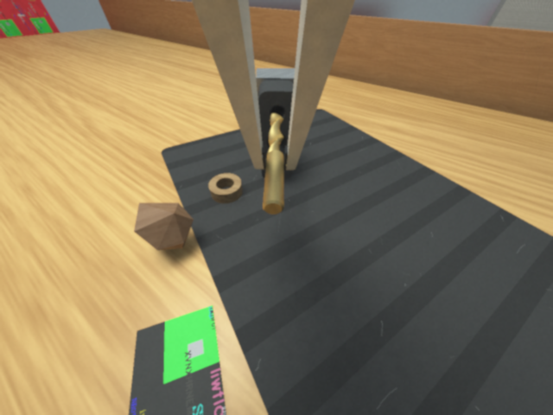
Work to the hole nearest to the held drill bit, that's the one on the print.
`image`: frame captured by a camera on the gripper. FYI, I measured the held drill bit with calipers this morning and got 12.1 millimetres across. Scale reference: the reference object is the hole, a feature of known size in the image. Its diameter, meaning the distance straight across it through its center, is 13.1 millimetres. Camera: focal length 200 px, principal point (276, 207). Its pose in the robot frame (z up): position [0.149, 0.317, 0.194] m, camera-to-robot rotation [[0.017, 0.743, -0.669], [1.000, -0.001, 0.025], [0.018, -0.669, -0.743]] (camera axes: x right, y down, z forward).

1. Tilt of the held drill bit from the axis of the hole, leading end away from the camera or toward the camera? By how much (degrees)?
Toward, 0.7 deg
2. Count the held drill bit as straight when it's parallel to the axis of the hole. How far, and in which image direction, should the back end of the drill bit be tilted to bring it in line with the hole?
4.0° to the right
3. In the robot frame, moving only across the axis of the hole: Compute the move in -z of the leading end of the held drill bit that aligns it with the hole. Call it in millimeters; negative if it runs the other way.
1.5
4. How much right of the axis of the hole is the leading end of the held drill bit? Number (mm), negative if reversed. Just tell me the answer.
-1.1
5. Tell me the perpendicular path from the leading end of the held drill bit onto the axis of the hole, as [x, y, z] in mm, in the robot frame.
[0.0, 1.3, -1.5]
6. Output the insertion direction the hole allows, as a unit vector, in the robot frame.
[-1.00, -0.03, 0.00]
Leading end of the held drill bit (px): (276, 117)
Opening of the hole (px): (277, 113)
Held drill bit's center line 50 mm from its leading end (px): (275, 148)
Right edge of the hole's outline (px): (284, 112)
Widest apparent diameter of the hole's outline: 14 px
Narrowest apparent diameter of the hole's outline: 13 px
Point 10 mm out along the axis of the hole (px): (278, 117)
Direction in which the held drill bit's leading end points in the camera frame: [0.02, -0.76, 0.65]
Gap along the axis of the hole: 12.3 mm
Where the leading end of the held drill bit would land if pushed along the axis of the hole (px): (276, 111)
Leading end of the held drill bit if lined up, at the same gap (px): (278, 119)
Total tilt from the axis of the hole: 4.0 deg
